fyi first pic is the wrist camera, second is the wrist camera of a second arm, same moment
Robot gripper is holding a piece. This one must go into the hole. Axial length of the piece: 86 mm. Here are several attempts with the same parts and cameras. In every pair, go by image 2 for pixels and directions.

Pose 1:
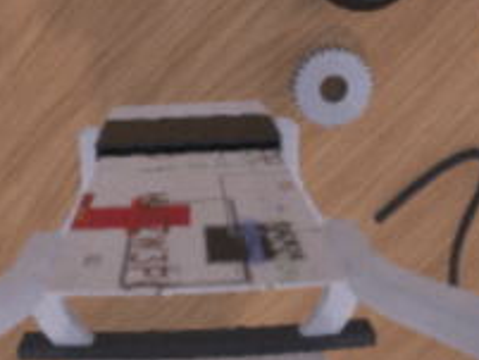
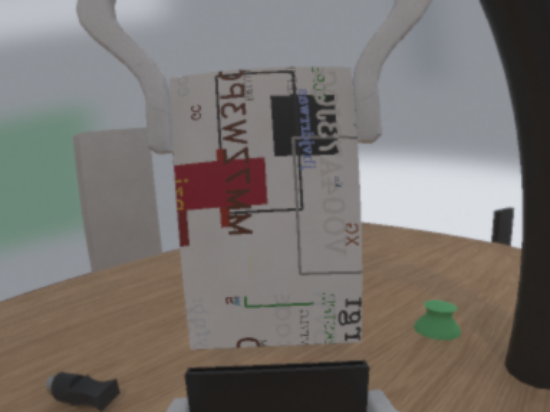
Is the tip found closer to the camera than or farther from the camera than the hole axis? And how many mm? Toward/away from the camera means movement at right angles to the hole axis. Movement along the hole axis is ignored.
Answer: 0.0 mm

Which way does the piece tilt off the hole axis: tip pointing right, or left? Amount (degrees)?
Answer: 0°

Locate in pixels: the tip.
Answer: [275, 345]

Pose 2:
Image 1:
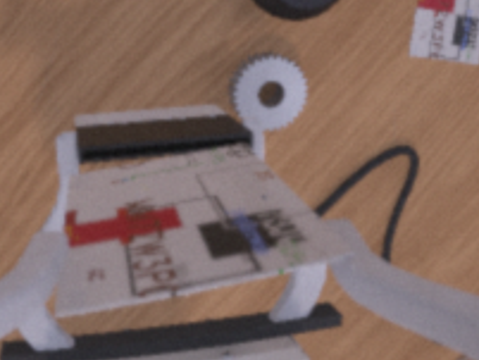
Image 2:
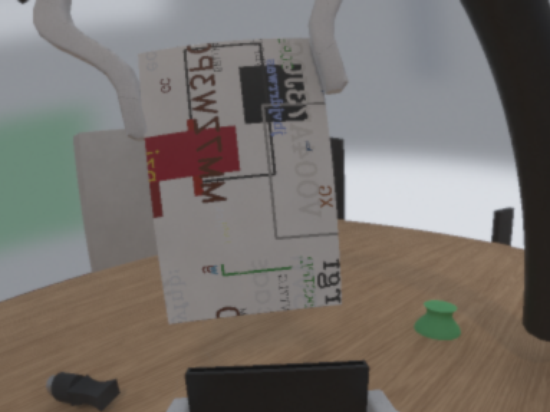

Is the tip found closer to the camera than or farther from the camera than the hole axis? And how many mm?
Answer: 0.7 mm farther

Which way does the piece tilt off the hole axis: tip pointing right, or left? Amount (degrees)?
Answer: 2° right

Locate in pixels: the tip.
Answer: [256, 313]

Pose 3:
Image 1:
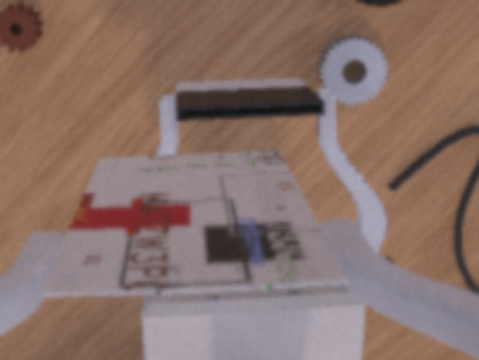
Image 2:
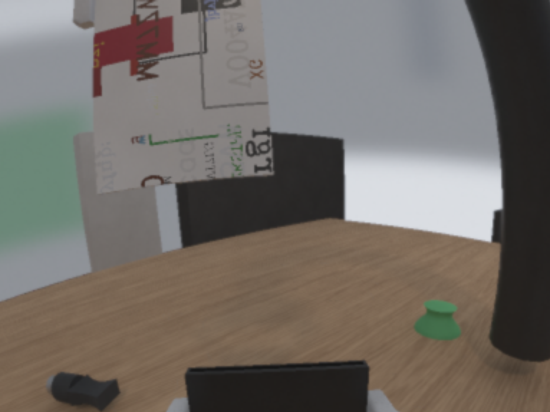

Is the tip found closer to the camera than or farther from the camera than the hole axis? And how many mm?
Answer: 2.6 mm farther

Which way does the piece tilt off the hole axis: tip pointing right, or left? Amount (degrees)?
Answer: 0°

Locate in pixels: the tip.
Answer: [181, 182]
